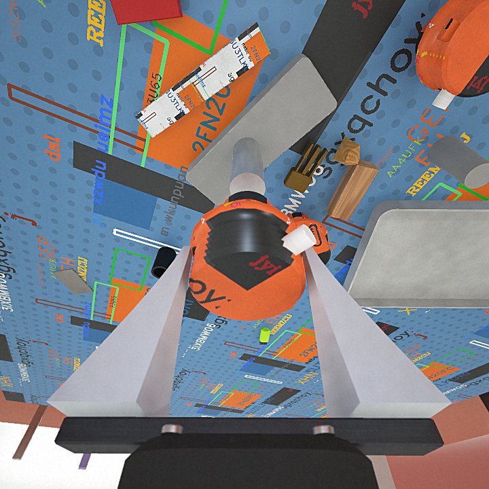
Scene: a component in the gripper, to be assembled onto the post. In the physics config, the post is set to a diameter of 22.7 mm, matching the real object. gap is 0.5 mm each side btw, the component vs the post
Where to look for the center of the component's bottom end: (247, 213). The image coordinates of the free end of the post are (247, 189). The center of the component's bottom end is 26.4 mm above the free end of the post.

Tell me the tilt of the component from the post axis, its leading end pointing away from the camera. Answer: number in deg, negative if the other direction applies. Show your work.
If it were straight, the component would be seen about 35° from end-on
It's seen about 35° from end-on
Its rear end leans 35 - 35 = 0°
Final answer: 0

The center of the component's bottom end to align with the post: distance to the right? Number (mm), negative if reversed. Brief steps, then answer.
Leading end at (247, 213), post at (247, 189)
Gap along the axis ≈ 26.4 mm
Pushed straight on, it lands at (247, 189)
Its miss has a component of 0.5 px to the left
Scale that way ≈ 1.58 px/mm
Offset = 0.5 / 1.58 = 0.3 mm
Final answer: 0.3

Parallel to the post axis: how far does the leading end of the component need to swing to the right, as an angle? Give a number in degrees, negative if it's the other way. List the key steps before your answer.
Leading end at (247, 213)
50 mm back along its center line: (247, 282)
If it were straight, that would be at (247, 281)
The difference has a component of 0.1 px to the left
At about 2.39 px/mm, that's 0.1 / 2.39 = 0.0 mm
Its rear end leans asin(0.0 / 50) = 0° that way
Final answer: 0
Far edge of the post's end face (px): (247, 204)
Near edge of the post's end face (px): (247, 172)
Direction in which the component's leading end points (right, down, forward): [0.01, -0.67, 0.75]
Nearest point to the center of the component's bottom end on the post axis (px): (247, 213)
